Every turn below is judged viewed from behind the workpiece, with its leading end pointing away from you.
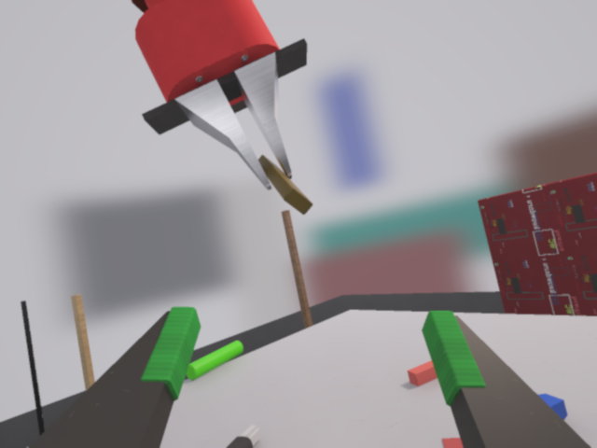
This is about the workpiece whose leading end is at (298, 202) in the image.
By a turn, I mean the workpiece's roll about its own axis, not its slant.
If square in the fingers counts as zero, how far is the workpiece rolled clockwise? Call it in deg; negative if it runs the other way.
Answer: 25
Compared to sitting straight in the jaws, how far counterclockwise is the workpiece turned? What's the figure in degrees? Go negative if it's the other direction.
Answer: -25
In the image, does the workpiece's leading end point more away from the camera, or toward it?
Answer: toward
